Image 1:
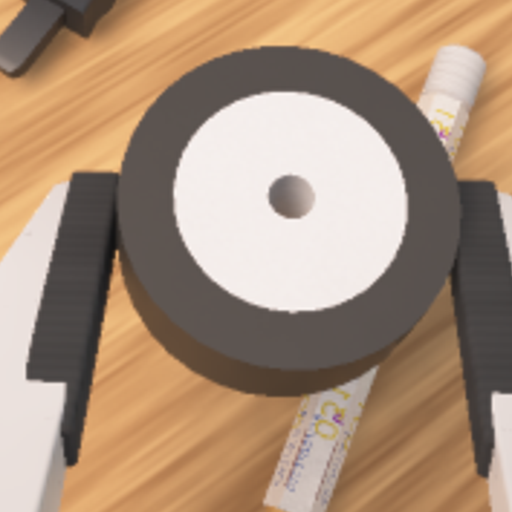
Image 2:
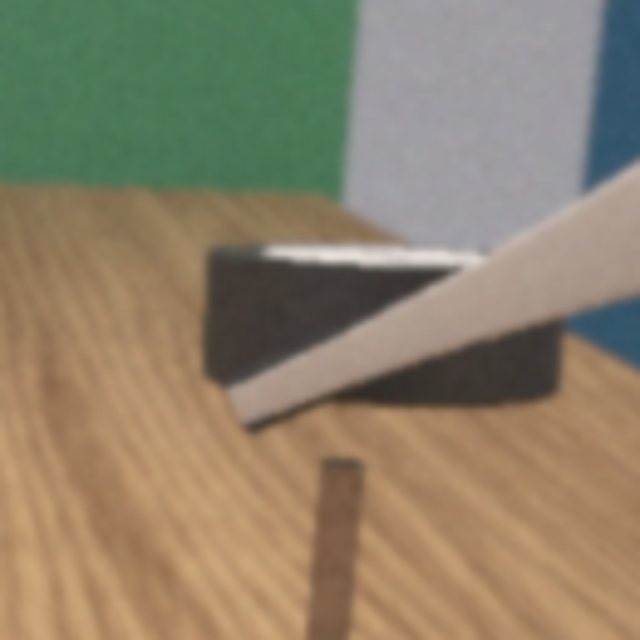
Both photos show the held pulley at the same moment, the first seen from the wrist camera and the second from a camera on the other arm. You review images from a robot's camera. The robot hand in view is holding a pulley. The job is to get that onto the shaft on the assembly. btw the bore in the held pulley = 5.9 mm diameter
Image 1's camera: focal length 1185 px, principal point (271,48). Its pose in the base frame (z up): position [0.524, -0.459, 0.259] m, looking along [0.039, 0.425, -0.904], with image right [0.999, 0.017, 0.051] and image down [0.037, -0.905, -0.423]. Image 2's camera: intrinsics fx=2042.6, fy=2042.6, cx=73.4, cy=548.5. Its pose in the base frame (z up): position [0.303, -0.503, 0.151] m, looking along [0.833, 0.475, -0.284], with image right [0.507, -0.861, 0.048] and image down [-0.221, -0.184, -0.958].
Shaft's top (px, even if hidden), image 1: (274,232)
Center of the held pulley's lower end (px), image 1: (276,238)
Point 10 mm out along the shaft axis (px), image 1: (278,212)
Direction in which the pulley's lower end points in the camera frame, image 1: [-0.11, 0.47, 0.87]
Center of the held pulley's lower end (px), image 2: (378,385)
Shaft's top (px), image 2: (342,462)
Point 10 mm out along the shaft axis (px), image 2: (349,382)
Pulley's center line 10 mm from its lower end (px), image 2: (383,302)
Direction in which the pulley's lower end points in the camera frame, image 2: [-0.03, 0.98, 0.20]
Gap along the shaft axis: 10 mm
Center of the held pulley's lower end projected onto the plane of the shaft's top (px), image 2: (370,467)
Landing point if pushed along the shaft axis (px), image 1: (272,257)

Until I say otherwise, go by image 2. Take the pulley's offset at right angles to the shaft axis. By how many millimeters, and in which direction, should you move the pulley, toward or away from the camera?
2 mm away from the camera

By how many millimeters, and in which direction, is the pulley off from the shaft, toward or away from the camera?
2 mm toward the camera

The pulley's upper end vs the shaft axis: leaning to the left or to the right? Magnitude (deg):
2° left

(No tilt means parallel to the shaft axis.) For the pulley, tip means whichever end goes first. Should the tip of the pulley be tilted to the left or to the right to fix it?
The tip should be tilted to the left.

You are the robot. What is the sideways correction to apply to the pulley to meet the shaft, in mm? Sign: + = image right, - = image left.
-3 mm

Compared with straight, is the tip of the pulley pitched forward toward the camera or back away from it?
The tip is pitched forward toward the camera.

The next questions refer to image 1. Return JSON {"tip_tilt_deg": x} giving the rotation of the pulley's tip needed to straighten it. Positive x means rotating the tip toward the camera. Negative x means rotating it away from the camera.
{"tip_tilt_deg": -4}
